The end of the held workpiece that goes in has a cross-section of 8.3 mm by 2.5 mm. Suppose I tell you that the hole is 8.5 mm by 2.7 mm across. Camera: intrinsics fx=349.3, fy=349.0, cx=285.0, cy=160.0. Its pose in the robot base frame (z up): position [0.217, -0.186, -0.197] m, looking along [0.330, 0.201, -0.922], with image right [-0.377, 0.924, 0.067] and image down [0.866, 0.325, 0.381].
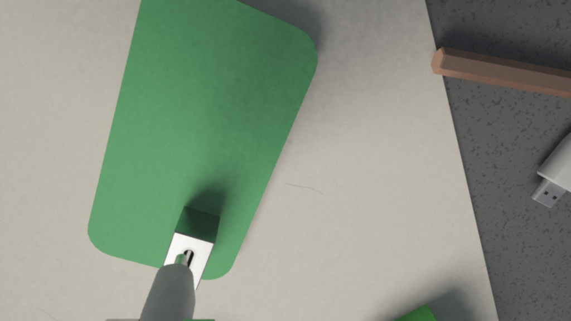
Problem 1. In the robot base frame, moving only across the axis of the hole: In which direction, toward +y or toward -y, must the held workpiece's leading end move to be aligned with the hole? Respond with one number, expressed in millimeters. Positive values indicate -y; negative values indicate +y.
-0.6

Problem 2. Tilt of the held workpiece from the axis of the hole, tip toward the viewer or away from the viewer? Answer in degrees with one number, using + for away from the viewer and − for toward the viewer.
4.3

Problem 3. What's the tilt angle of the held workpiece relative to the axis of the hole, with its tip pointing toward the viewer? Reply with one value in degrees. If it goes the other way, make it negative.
-4.3

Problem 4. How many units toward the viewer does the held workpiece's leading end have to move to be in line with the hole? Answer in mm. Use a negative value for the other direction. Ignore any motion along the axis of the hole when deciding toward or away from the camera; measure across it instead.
-5.3

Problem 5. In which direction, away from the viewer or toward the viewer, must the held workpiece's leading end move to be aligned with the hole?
away

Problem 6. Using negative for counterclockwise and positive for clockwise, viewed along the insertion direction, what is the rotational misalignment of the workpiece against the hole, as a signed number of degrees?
-20.5°

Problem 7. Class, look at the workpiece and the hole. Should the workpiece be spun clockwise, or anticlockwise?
clockwise

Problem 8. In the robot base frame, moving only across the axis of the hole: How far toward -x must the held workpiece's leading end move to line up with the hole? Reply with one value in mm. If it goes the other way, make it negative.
-5.2

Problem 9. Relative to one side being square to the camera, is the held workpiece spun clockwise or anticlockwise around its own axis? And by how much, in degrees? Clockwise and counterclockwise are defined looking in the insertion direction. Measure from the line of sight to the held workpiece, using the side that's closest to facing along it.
16.9° anticlockwise

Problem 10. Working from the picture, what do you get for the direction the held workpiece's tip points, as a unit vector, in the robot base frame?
[0.07, -0.01, -1.00]

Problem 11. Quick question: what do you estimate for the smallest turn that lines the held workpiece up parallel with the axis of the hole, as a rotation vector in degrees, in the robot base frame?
[1, 4, 0]

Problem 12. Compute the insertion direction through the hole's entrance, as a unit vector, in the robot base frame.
[0.00, 0.00, -1.00]
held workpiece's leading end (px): [182, 268]
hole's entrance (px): [185, 262]
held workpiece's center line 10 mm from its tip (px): [173, 298]
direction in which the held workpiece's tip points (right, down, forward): [-0.11, -0.32, 0.94]
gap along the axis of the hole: 8.5 mm
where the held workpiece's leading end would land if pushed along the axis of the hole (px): [189, 245]
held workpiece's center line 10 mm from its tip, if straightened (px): [172, 300]
